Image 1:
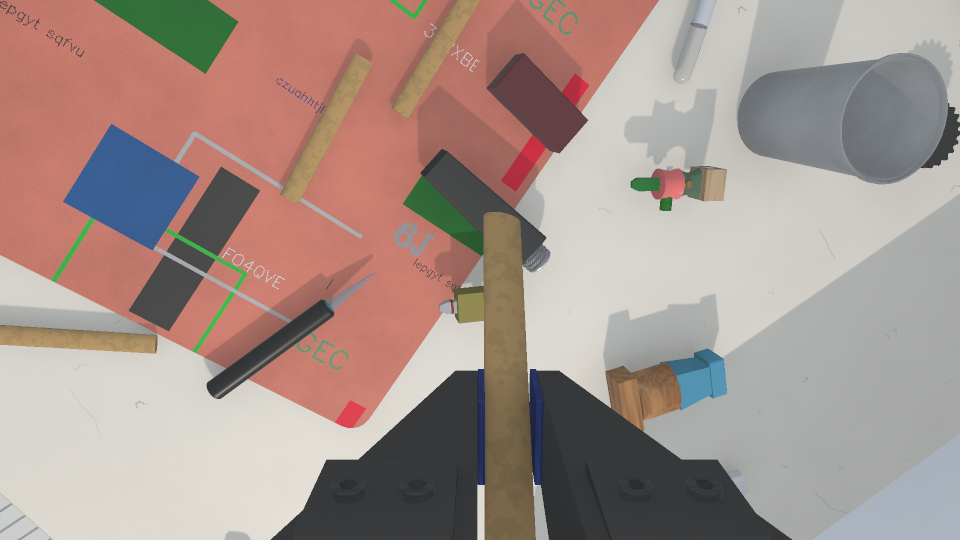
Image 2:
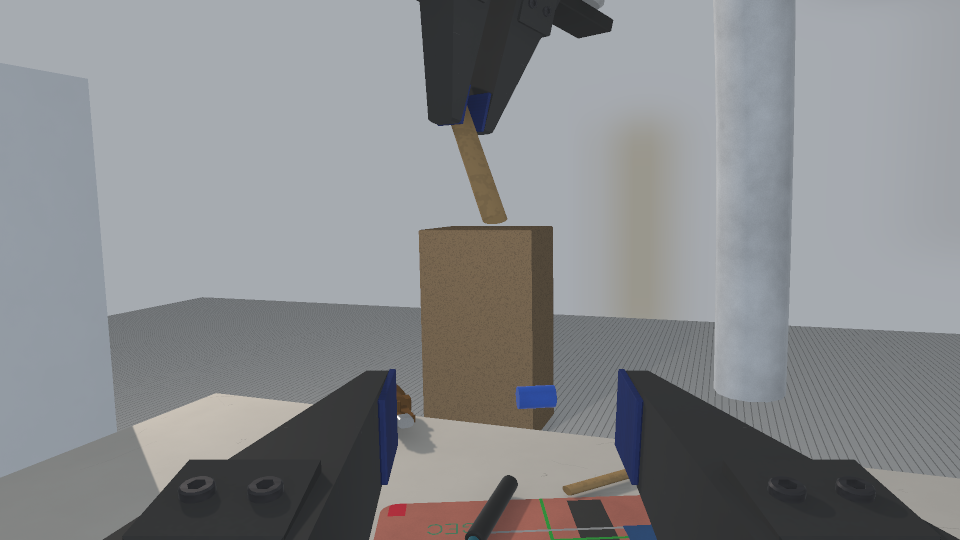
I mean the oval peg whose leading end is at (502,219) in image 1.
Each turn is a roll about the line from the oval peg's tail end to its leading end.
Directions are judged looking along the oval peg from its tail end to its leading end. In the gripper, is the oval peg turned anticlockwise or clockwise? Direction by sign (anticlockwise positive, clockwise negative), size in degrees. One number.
-21
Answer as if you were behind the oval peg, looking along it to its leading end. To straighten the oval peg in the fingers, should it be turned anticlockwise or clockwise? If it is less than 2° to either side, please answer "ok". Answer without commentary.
Anticlockwise
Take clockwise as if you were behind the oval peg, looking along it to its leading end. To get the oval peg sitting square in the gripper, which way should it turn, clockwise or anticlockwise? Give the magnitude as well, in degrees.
21° anticlockwise
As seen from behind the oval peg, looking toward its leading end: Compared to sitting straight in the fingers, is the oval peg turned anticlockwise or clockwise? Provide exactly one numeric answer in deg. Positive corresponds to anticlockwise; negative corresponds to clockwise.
-21
